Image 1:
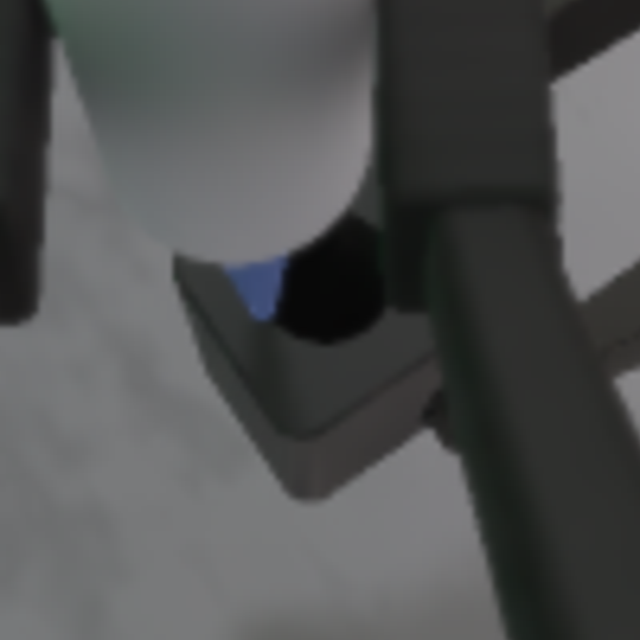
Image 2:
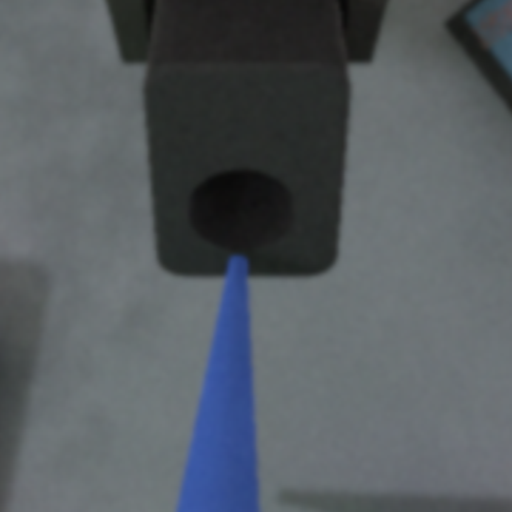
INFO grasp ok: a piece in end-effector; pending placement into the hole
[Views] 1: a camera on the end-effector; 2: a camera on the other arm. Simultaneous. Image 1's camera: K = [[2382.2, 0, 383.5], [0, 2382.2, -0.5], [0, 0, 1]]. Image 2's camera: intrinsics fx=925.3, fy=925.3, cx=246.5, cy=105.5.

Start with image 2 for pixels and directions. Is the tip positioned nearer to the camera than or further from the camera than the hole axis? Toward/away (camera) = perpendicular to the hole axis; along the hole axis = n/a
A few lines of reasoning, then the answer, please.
Tip at (238,262), hole at (241,211)
Gap along the axis ≈ 1.6 mm
Pushed straight in, it lands at (238,251)
Its miss has a component of 40.6 px further from the camera
Scale that way ≈ 6.5 px/mm
Offset = 40.6 / 6.5 = 6.2 mm
Answer: further

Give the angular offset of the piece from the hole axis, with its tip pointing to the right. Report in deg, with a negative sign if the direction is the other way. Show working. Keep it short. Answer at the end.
Tip at (238,262)
20 mm back along its center line: (226,410)
If it were straight, that would be at (236,414)
The difference has a component of 10.1 px to the left
At about 10.53 px/mm, that's 10.1 / 10.53 = 1.0 mm
Its rear end leans asin(1.0 / 20) = 3° that way, so its tip points to the right
Answer: 3

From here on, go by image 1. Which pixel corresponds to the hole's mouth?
(325,275)

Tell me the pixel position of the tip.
(262,308)

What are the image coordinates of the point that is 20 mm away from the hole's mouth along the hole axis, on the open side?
(324,224)

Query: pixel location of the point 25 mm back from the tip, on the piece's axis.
(250,229)

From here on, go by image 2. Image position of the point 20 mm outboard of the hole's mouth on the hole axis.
(240,358)

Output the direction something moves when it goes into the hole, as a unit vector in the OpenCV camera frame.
[0.00, -0.59, 0.81]

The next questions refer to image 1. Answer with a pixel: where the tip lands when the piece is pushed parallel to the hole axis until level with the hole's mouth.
(263,312)

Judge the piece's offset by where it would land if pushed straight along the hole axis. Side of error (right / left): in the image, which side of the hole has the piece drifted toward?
Left

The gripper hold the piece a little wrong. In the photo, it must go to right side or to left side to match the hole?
Right side
